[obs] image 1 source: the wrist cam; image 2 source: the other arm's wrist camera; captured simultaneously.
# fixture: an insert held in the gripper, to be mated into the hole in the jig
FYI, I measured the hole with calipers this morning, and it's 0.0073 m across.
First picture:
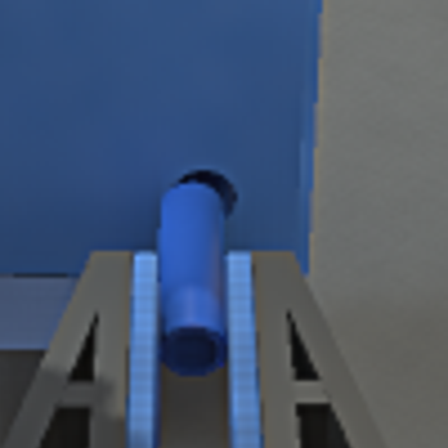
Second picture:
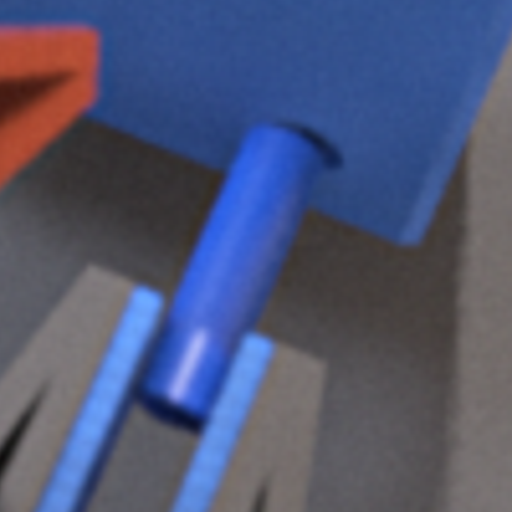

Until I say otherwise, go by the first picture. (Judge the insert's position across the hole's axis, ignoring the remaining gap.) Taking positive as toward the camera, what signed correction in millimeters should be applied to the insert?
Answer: +1.2 mm

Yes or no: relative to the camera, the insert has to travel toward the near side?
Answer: Yes

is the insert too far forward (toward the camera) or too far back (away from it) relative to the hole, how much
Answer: too far back, 1.2 mm

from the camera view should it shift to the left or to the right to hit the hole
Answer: to the right

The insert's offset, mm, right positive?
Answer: -1.3 mm
